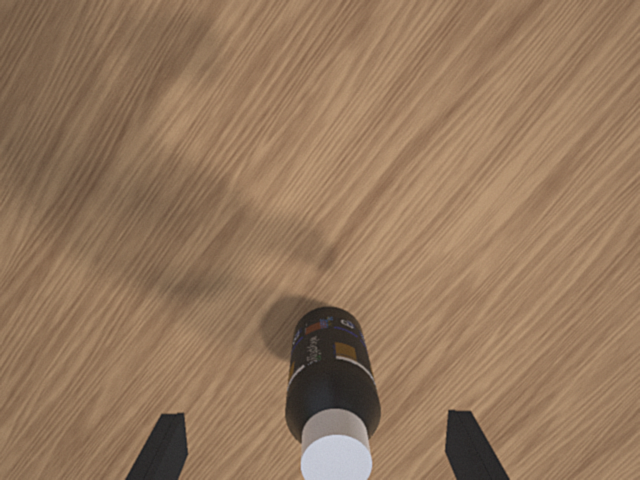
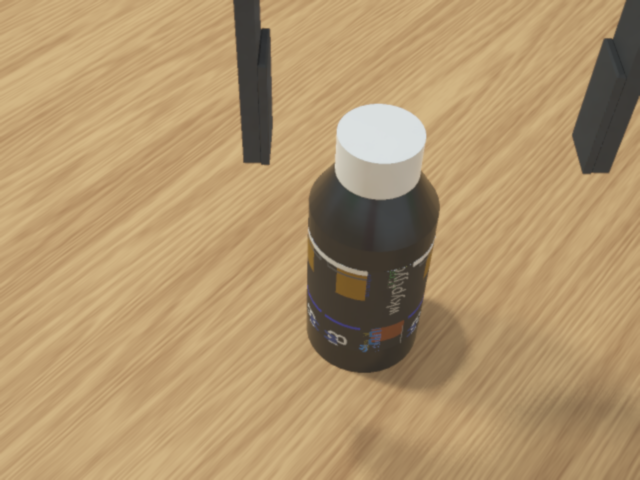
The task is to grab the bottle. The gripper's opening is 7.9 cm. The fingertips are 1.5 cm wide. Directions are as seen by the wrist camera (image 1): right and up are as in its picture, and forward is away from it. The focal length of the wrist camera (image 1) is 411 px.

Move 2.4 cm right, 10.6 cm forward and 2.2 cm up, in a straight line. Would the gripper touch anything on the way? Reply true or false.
false

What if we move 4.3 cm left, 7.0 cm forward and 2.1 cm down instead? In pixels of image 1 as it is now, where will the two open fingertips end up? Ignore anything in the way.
(145, 406) and (311, 405)

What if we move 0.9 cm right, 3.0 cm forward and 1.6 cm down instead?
(235, 439) and (444, 436)

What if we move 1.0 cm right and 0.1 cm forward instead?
(220, 430) and (476, 428)
